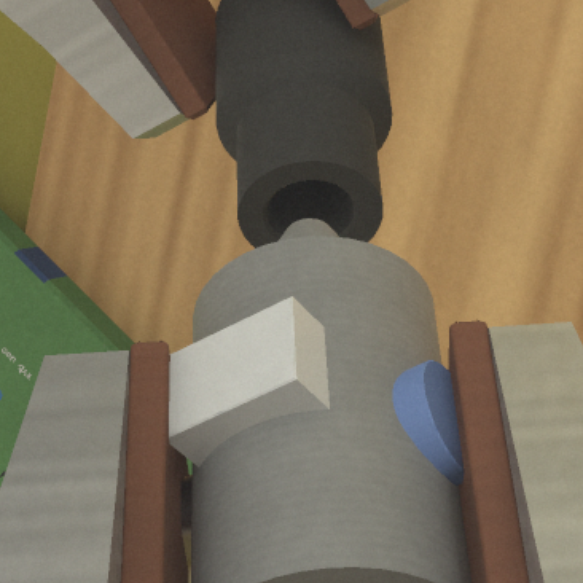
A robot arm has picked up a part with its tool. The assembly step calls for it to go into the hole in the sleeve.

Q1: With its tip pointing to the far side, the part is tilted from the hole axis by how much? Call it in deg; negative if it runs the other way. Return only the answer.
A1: 0

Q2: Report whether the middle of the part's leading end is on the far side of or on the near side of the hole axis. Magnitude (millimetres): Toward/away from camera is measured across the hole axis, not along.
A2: 7 mm to the near side

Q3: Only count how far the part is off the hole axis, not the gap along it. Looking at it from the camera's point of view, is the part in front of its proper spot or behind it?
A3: front
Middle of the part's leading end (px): (308, 235)
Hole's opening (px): (310, 214)
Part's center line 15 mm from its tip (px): (320, 419)
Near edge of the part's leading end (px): (307, 218)
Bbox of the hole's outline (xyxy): [266, 182, 354, 245]
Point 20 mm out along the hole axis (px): (325, 437)
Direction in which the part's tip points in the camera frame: [-0.07, -0.71, 0.70]
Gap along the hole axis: 9 mm
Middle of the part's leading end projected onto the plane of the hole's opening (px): (302, 144)
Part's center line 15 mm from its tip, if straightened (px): (320, 418)
